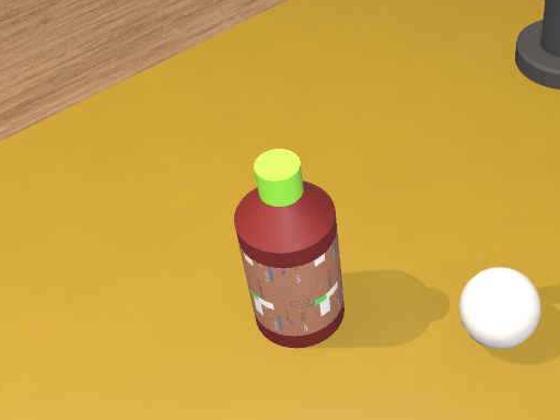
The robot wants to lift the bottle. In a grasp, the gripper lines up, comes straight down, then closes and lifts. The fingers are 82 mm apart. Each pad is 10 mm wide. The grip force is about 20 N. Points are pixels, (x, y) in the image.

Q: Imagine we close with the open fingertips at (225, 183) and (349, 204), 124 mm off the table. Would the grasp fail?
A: No.
